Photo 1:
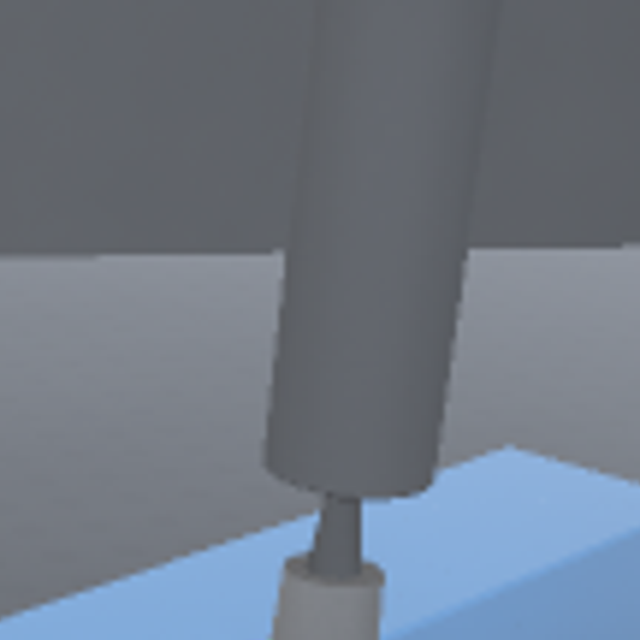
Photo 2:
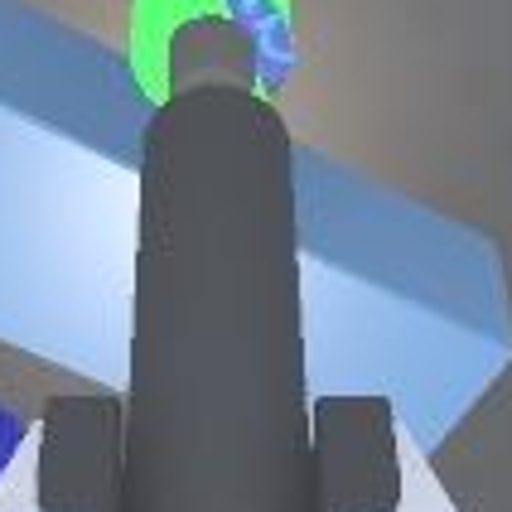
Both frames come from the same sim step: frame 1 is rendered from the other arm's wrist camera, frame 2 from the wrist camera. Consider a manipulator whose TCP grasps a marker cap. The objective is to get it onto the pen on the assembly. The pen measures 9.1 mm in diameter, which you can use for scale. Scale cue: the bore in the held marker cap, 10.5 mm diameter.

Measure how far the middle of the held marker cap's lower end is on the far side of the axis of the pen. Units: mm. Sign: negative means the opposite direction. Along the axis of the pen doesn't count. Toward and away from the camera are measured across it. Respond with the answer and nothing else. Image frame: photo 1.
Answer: -0.5
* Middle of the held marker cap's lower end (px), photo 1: (348, 472)
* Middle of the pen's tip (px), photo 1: (343, 495)
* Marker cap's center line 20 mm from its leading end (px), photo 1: (380, 221)
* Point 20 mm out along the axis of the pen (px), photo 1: (374, 246)
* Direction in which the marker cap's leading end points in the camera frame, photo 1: [-0.08, 0.92, 0.38]
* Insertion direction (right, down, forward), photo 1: [-0.08, 0.92, 0.38]
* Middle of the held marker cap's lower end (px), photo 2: (216, 148)
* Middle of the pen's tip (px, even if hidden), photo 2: (210, 138)
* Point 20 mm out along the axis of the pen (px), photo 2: (209, 262)
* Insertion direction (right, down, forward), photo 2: [0.00, -0.65, 0.76]
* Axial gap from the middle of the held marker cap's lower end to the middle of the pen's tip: 2.1 mm
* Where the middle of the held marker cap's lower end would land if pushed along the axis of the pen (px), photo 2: (216, 137)
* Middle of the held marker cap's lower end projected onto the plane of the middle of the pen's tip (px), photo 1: (345, 497)
